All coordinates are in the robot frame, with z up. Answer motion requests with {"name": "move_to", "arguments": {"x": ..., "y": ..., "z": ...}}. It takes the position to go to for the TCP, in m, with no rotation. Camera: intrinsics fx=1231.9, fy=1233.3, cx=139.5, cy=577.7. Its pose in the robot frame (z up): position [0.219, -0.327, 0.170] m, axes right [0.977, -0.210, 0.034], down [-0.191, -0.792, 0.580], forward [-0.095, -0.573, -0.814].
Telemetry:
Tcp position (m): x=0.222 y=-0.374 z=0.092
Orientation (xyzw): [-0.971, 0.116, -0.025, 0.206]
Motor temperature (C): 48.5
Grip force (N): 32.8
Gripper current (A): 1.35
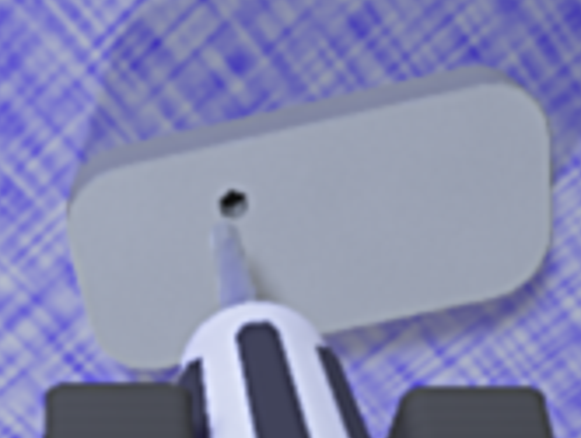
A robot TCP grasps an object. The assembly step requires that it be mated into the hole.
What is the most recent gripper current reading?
1.35 A
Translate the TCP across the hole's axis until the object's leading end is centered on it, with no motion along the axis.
{"name": "move_to", "arguments": {"x": 0.224, "y": -0.374, "z": 0.092}}
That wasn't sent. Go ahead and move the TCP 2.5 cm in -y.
{"name": "move_to", "arguments": {"x": 0.222, "y": -0.399, "z": 0.092}}
